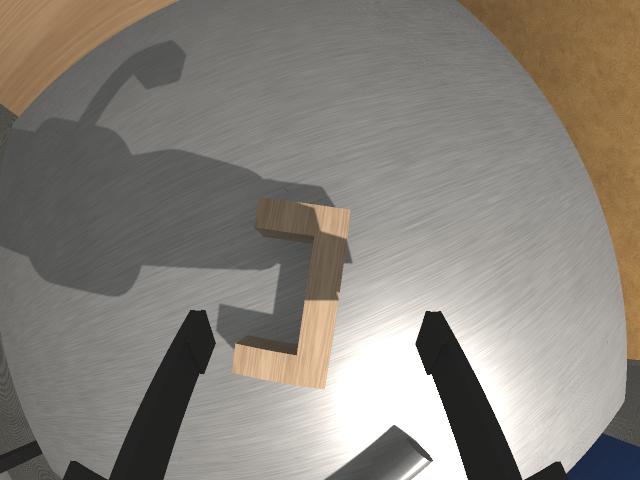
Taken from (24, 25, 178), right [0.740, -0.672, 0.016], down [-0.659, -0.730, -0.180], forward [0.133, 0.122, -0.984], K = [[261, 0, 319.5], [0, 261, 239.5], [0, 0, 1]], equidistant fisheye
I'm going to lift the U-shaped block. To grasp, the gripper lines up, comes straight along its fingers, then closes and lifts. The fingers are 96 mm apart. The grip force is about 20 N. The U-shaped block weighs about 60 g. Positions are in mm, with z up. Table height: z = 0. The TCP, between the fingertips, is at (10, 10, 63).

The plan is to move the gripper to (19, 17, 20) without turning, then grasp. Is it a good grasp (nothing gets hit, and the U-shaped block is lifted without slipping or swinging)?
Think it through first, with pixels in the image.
Open fingertips: (240, 300) and (396, 301)
Their height above the table: 20 mm
Way in: clear.
The fingers overlap it by 18 mm from their tips.
Width at the pads: 22 mm
Once gripped, the pads press on it head-on.
Weight: about 60 g
Center of mass: (303, 294)
The pads can hold that.
Answer: Yes

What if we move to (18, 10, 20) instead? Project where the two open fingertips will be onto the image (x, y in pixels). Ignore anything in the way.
(247, 309) and (402, 308)

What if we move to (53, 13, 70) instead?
(272, 259) and (479, 258)

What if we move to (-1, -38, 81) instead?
(258, 434) and (475, 414)

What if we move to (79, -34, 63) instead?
(388, 300) and (537, 287)

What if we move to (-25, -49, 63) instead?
(248, 453) and (434, 444)

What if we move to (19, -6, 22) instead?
(264, 329) and (420, 326)

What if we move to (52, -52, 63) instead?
(371, 368) and (528, 342)

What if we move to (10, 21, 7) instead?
(232, 302) and (377, 304)
